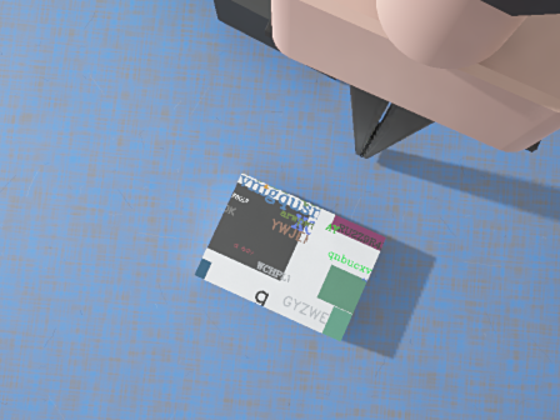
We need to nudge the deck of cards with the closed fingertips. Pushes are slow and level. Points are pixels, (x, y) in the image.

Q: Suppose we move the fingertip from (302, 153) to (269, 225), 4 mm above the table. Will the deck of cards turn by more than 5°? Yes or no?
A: Yes
